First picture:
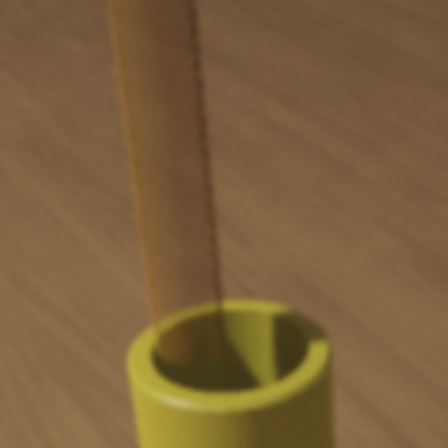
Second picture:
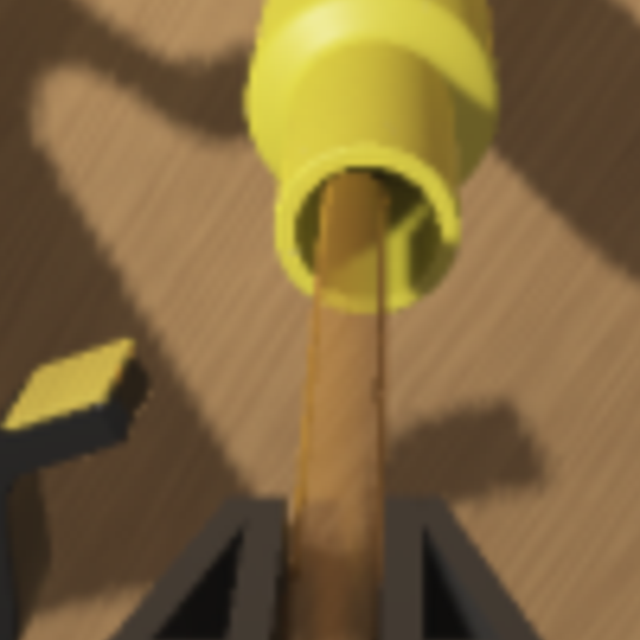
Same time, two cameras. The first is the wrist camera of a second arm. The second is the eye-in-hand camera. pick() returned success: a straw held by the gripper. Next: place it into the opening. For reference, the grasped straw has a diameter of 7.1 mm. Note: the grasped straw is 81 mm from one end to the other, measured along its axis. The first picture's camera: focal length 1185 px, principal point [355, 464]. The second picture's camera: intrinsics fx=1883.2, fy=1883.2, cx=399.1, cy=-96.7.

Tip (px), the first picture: [191, 345]
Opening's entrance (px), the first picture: [230, 349]
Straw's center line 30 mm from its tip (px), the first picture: [156, 35]
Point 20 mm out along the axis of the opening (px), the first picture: [212, 154]
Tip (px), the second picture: [355, 202]
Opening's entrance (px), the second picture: [367, 232]
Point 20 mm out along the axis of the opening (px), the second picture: [363, 327]
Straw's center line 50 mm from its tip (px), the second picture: [341, 475]
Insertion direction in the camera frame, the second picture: [0.00, -0.28, 0.96]
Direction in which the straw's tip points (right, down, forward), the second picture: [0.00, -0.29, 0.96]
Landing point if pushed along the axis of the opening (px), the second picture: [355, 201]
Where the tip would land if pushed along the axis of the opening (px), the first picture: [191, 347]
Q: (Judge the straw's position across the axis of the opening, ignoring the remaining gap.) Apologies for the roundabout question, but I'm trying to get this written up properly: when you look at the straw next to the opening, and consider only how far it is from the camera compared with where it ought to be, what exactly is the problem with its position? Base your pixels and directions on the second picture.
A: It's too close to the camera
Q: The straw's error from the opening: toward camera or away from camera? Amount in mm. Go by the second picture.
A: Toward camera, 3.6 mm.
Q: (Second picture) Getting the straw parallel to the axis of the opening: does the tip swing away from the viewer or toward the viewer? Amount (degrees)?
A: 0°
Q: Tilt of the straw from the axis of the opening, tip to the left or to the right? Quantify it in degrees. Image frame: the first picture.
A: 0°
